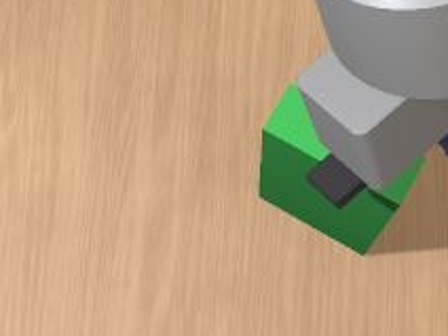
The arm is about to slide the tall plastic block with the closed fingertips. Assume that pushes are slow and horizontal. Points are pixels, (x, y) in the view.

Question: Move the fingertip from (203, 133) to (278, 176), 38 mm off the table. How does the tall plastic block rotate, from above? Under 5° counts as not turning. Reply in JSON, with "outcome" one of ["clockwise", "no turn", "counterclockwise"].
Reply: {"outcome": "no turn"}
